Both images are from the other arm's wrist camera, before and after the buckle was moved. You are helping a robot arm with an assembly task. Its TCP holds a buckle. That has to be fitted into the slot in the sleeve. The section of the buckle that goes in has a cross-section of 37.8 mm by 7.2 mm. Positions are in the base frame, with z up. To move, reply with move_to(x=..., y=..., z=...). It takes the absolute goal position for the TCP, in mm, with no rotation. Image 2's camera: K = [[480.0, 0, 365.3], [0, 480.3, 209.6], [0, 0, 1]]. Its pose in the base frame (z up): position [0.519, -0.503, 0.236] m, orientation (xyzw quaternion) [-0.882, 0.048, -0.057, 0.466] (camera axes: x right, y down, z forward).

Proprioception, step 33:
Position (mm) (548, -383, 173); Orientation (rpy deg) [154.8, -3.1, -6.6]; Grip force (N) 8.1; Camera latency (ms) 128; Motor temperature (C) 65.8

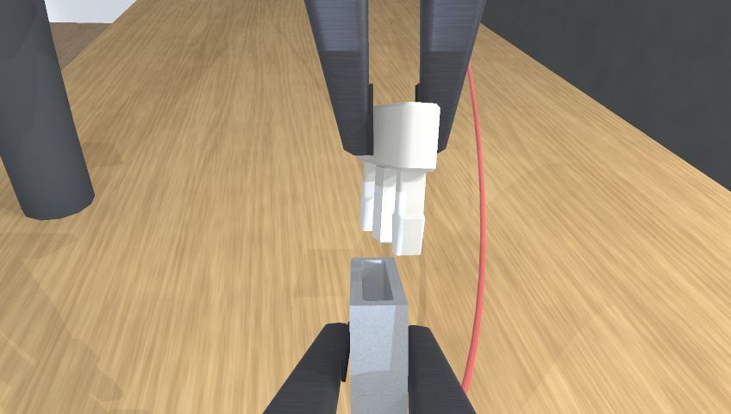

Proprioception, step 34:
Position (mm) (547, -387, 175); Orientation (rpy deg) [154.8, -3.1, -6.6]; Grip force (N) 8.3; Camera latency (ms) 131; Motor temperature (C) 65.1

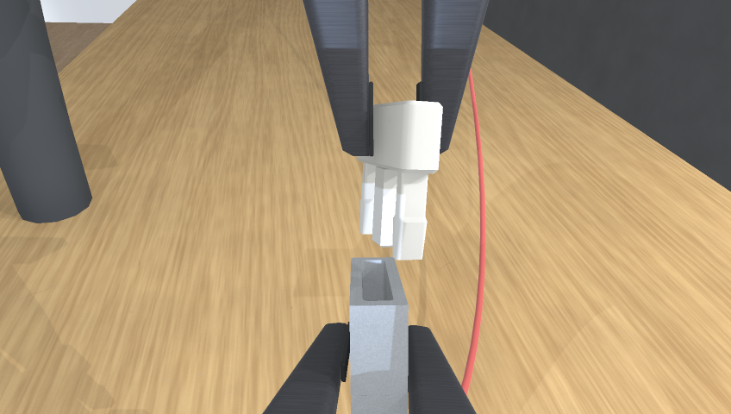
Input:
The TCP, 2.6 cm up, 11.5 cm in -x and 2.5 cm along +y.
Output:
move_to(x=432, y=-362, z=201)

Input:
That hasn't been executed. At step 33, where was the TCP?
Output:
(548, -383, 173)

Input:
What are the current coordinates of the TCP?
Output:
(547, -387, 175)
